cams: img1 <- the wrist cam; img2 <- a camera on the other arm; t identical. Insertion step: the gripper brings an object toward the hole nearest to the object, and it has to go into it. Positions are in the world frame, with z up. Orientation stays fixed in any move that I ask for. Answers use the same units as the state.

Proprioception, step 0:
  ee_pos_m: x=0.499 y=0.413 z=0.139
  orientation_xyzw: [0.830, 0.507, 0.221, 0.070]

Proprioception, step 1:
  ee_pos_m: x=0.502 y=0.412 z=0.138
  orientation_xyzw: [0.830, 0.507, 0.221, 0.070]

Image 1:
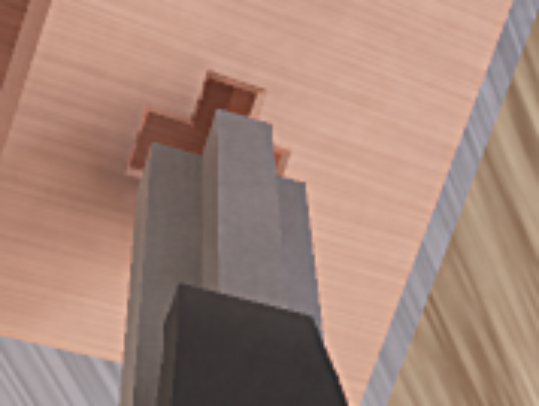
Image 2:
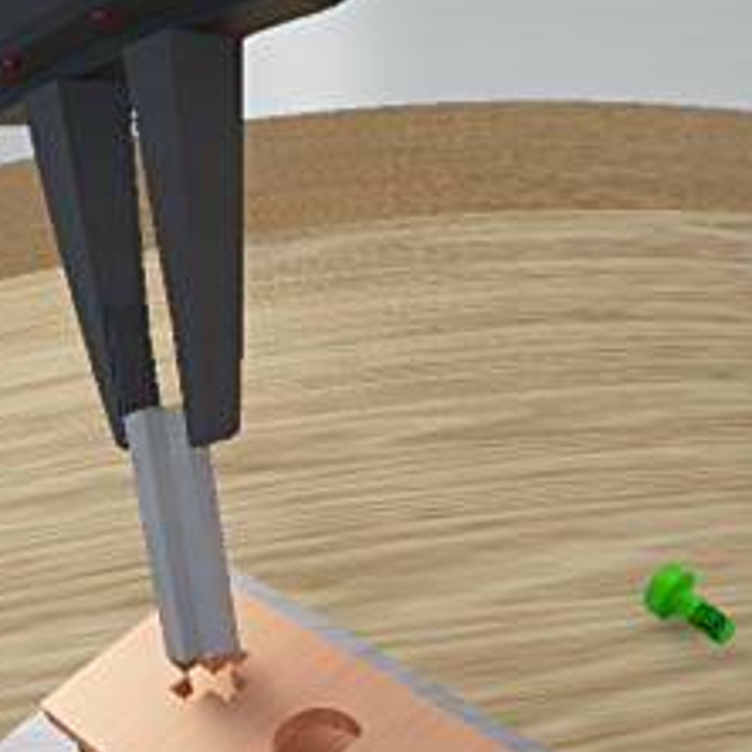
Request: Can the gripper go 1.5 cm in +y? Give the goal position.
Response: x=0.502 y=0.427 z=0.138
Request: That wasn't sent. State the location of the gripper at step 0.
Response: x=0.499 y=0.413 z=0.139
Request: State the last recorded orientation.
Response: [0.830, 0.507, 0.221, 0.070]
